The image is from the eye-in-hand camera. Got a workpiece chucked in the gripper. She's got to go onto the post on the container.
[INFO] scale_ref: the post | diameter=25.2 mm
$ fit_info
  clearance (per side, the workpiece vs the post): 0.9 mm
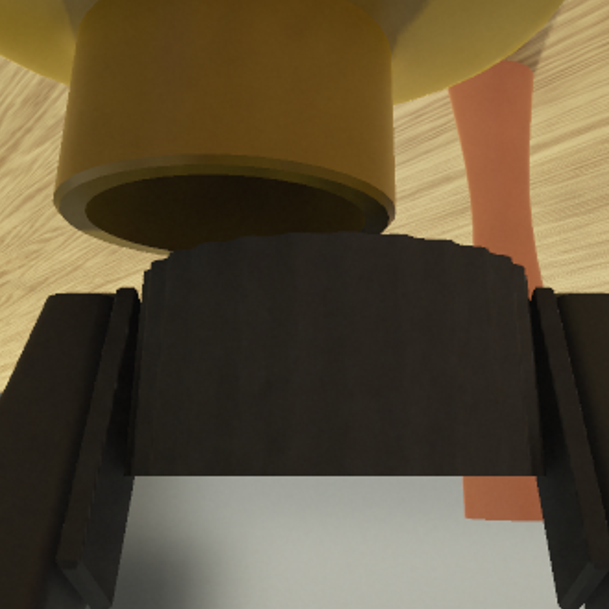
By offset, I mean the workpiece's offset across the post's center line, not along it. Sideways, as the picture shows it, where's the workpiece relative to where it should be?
Too far right

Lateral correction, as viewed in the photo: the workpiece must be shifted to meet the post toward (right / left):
Left

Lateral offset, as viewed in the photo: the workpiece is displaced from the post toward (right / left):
Right

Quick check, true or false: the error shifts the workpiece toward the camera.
False

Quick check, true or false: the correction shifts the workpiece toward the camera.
True
